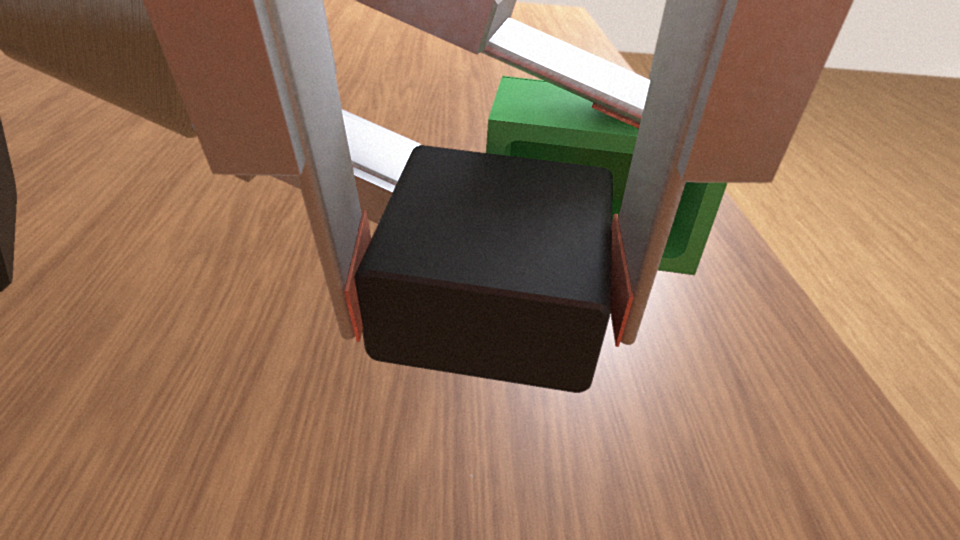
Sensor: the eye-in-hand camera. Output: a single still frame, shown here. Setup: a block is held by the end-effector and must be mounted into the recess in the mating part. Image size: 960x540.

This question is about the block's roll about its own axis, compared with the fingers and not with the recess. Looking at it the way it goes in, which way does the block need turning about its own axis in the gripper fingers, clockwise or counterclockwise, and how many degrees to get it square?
2° counterclockwise

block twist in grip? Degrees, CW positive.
+2°

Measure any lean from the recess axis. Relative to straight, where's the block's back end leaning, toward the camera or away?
It's leaning away from the camera.

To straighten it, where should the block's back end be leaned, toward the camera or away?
It should be leaned toward the camera.

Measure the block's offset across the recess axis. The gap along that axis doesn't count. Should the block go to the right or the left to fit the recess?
It should go to the right.
